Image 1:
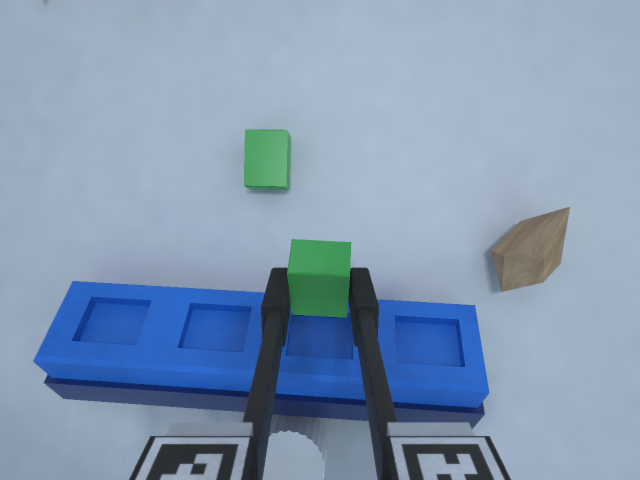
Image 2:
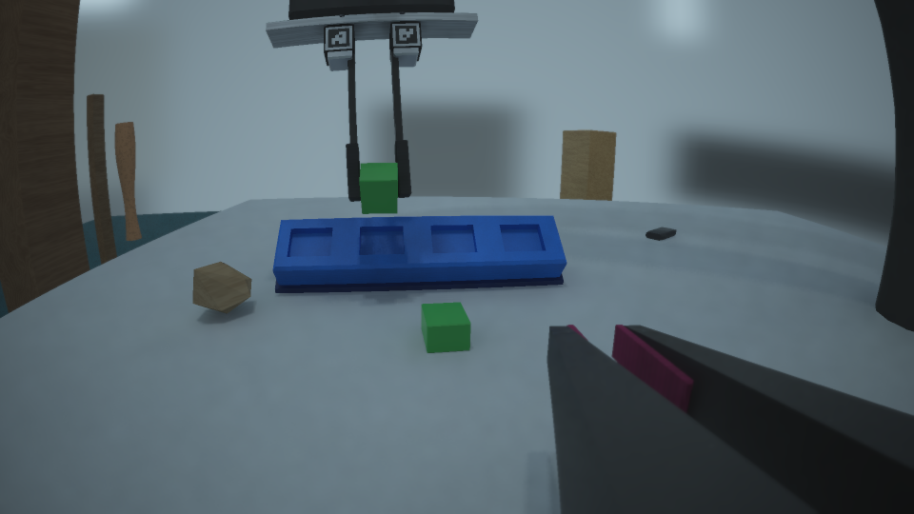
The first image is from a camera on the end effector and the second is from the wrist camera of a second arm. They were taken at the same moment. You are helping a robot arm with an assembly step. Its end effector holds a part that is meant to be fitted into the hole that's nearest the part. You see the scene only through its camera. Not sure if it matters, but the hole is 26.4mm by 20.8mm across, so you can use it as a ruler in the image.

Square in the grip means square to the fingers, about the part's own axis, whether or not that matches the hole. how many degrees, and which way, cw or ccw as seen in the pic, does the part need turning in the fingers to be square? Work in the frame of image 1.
4° ccw
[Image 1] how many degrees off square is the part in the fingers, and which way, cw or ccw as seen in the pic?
4° cw
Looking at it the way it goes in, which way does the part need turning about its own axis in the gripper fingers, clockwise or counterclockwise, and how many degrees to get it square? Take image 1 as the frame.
4° counterclockwise
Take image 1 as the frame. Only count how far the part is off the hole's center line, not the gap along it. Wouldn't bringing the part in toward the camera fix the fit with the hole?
No
